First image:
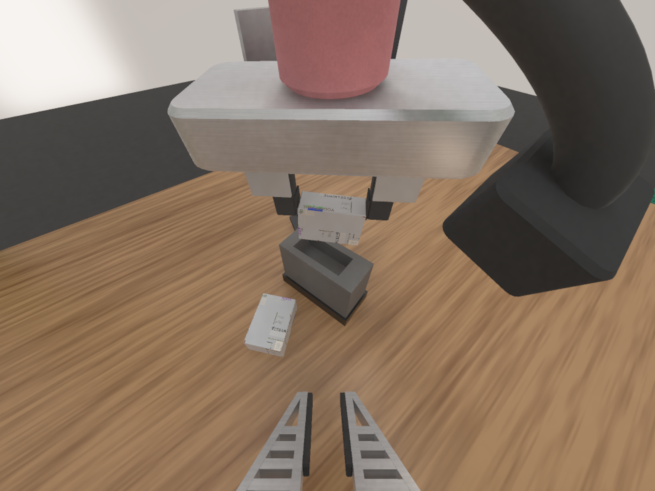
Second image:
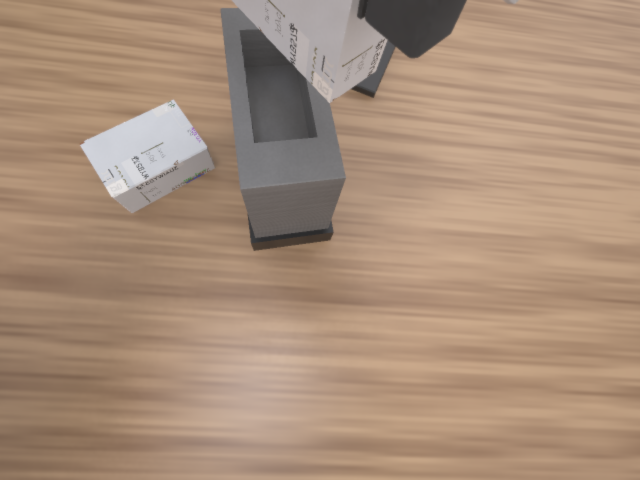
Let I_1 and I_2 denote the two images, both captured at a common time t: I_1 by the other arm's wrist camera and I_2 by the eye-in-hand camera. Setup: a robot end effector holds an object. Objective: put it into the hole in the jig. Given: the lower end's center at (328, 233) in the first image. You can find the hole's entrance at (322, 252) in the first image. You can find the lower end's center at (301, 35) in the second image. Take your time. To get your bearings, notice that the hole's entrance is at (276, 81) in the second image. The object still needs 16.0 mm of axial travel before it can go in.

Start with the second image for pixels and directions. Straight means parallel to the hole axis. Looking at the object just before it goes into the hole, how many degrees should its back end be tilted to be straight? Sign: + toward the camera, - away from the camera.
-3°

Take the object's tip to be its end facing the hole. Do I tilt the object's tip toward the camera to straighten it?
Yes.

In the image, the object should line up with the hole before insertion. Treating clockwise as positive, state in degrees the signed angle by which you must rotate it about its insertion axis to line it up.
+32°

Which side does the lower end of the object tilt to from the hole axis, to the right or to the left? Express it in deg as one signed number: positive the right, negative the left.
-1

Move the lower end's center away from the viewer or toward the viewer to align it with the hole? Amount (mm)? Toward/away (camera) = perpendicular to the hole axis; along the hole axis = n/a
1 mm toward

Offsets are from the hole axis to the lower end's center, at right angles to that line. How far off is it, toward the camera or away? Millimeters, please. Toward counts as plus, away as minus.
-1 mm

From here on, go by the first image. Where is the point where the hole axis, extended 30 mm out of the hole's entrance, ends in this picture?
(322, 226)

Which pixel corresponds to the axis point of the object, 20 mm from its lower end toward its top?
(331, 214)

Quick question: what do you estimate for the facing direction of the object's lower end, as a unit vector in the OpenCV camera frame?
[-0.05, 0.61, 0.79]

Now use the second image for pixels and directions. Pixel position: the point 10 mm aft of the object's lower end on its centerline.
(304, 1)

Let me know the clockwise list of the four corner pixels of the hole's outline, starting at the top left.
(239, 30), (296, 27), (317, 137), (254, 143)

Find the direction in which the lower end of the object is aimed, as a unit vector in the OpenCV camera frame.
[-0.12, 0.25, 0.96]

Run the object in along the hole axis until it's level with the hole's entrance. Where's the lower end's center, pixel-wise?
(299, 79)

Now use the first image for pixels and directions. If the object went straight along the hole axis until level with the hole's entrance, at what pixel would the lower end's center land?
(328, 246)

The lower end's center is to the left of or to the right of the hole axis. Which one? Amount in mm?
5 mm right

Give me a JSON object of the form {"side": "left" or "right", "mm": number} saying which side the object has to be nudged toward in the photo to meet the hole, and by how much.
{"side": "left", "mm": 5}
